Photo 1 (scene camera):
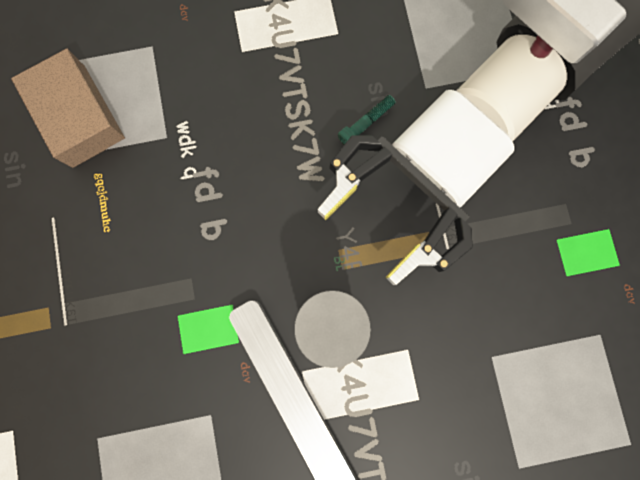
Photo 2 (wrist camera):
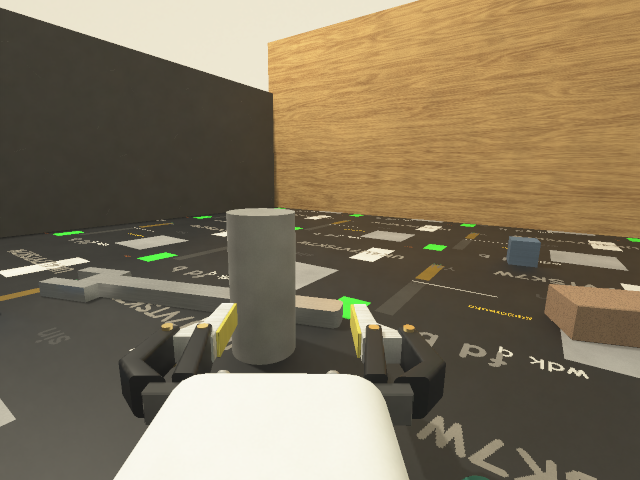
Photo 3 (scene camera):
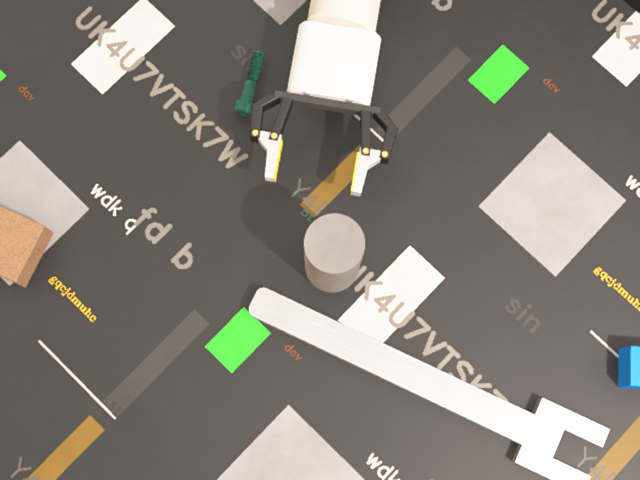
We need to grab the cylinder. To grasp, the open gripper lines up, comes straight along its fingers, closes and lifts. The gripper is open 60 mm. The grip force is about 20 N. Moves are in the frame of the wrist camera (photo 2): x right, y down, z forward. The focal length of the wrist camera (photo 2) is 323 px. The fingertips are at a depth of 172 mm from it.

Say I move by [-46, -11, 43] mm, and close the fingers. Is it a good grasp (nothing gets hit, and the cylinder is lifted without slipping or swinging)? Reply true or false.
false
